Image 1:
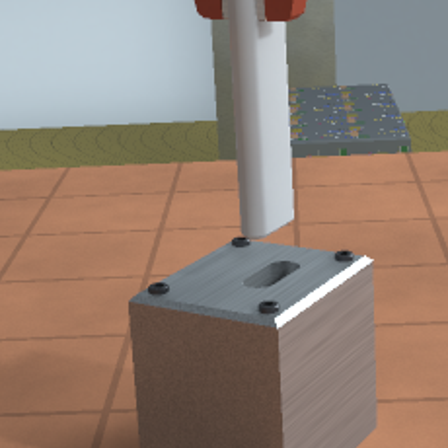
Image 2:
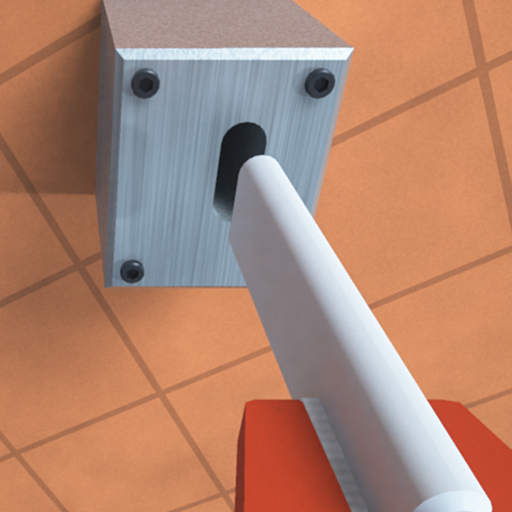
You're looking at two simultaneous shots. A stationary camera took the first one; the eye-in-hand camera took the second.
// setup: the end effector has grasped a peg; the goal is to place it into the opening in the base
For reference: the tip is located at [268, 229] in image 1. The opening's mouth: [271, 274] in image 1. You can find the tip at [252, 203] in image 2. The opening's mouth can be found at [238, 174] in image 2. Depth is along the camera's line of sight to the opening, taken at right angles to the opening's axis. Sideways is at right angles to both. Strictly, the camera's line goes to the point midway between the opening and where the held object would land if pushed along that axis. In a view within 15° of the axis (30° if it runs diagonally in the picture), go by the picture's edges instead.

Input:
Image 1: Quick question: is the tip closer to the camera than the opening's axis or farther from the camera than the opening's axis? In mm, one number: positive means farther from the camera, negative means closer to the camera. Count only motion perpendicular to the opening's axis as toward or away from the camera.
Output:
-0.4
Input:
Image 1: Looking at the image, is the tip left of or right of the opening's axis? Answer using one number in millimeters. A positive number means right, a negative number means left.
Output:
-0.2
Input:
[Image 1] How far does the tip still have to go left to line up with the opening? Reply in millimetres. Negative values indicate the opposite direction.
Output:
-0.2
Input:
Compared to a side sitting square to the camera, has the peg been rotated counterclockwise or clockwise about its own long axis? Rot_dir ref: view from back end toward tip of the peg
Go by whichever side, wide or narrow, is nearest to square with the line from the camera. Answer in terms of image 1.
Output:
Clockwise
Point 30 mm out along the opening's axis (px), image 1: [265, 159]
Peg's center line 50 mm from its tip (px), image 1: [257, 30]
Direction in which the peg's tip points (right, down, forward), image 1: [0.05, 0.96, 0.26]
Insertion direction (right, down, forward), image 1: [0.05, 0.96, 0.26]
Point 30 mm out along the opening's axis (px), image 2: [277, 250]
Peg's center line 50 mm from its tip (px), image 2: [339, 379]
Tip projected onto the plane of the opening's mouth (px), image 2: [238, 176]
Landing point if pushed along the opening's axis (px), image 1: [270, 274]
